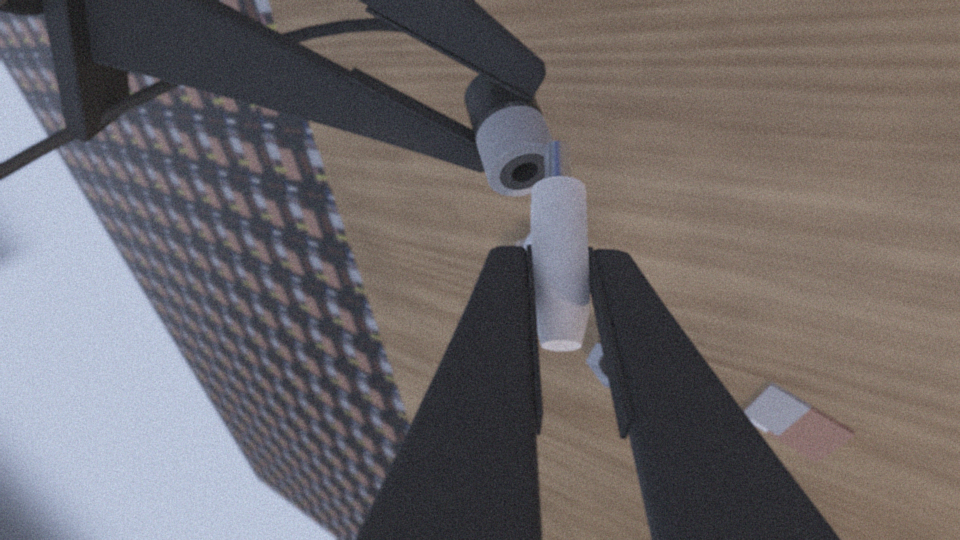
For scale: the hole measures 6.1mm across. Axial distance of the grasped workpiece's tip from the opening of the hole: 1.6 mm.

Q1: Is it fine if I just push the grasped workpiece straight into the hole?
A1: No. Swing the grasped workpiece's back end 16.9° to the right and 3.5° nearer to the camera, pivoting on its tip. Move the grasped workpiece 8 mm to the left and 6 mm further from the camera. Then push it straight in.
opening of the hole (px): [524, 172]
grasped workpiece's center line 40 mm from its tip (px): [560, 330]
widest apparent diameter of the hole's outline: 28 px
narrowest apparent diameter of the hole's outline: 18 px
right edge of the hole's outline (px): [537, 166]
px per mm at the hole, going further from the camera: 2.9
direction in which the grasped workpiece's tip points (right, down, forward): [0.04, -0.92, 0.40]
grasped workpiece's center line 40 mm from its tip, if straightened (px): [626, 312]
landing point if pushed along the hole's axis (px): [555, 140]
